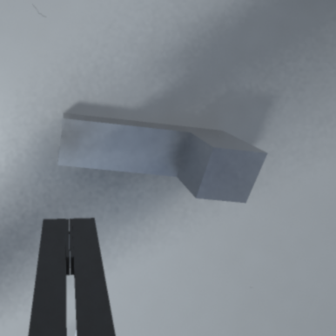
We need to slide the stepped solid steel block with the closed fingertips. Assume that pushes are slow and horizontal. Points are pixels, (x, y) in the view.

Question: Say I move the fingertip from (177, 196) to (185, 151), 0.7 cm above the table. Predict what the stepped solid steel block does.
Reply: It slides, and turns counterclockwise by about 20° (seen from above).
